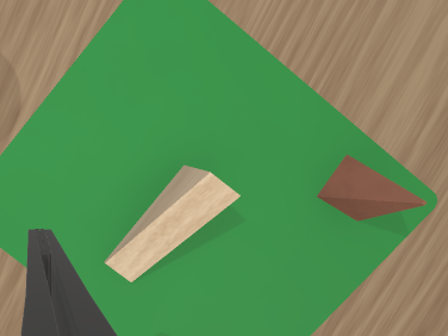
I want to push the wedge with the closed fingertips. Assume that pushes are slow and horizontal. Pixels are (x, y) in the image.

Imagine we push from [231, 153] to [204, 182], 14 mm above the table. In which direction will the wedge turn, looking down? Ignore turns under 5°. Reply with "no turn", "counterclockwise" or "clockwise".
no turn
